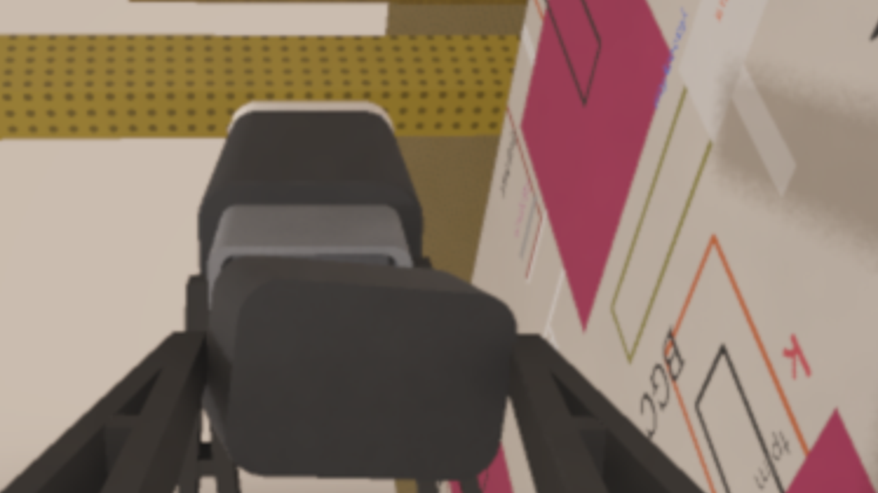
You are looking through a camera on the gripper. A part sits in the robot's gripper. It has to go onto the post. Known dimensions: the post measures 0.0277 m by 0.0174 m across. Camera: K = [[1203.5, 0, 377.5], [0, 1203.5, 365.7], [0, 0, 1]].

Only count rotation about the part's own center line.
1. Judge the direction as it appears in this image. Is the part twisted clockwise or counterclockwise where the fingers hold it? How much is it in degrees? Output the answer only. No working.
7 degrees clockwise
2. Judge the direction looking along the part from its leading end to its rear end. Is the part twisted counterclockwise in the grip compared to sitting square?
Yes
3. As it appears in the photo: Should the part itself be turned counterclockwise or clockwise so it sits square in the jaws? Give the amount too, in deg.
7 degrees counterclockwise
